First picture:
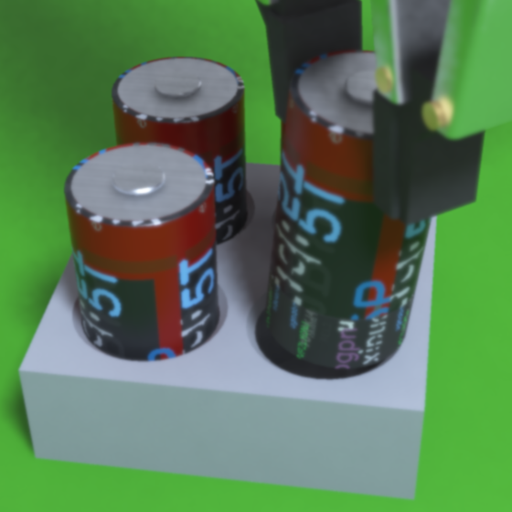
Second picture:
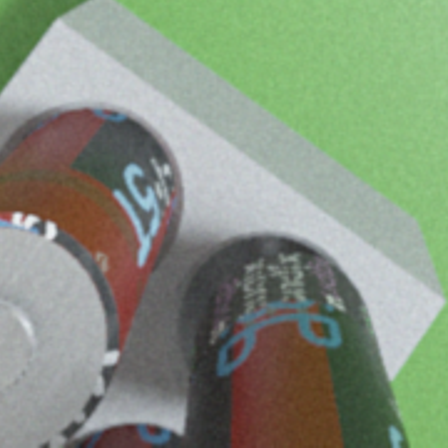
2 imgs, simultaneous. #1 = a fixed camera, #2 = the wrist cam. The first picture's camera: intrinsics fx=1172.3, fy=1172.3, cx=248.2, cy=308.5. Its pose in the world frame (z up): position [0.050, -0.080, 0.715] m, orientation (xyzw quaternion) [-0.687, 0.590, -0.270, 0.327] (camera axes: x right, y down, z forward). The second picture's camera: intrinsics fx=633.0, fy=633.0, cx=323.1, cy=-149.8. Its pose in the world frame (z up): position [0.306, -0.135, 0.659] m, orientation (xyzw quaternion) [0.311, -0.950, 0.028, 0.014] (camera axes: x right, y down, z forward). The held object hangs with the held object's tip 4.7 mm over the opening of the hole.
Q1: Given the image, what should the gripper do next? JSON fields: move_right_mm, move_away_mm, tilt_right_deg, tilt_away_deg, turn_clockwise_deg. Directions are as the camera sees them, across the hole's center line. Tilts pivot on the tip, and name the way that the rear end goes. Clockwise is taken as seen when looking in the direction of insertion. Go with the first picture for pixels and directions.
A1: {"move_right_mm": -2.4, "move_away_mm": 3.1, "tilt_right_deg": -5, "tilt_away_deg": 2, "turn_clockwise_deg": 0}

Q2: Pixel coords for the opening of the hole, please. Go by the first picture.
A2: (325, 325)

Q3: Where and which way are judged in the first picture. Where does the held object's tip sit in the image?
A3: (335, 318)

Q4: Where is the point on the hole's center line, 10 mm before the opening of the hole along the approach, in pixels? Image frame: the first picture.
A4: (326, 292)

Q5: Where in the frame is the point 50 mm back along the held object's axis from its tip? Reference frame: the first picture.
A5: (365, 138)

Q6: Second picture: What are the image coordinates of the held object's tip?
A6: (284, 346)

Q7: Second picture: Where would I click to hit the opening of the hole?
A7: (264, 331)

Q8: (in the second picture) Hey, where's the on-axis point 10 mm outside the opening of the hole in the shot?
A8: (262, 372)

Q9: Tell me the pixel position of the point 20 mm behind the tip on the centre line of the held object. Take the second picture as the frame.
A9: (292, 434)

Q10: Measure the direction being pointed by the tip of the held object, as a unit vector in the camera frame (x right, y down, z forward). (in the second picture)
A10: [-0.12, 0.10, 0.99]

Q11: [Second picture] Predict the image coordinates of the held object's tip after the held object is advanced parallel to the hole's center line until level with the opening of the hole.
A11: (284, 328)

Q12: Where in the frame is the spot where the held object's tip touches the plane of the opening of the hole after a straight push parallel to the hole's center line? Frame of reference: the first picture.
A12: (335, 334)
